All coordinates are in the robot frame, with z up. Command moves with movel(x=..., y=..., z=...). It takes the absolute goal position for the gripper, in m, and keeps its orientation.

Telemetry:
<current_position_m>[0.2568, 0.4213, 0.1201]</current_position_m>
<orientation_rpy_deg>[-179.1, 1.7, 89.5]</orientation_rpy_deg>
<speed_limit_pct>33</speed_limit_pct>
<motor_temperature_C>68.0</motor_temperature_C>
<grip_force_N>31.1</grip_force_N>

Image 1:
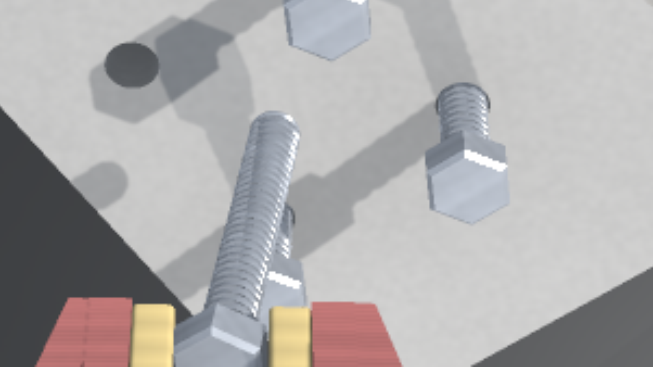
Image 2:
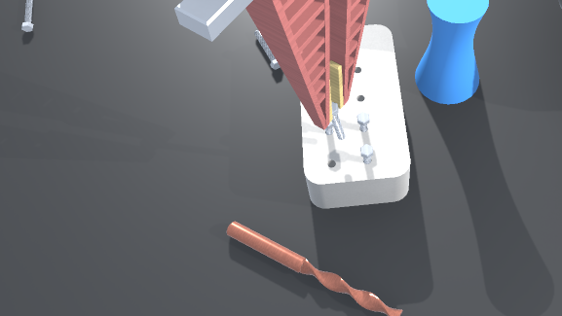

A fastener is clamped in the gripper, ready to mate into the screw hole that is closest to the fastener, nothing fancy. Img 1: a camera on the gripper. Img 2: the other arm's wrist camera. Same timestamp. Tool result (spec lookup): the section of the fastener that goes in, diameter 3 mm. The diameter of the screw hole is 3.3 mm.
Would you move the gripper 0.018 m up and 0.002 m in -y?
movel(x=0.2568, y=0.4193, z=0.1381)
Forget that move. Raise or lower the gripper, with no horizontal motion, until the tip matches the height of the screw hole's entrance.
movel(x=0.2568, y=0.4213, z=0.1127)
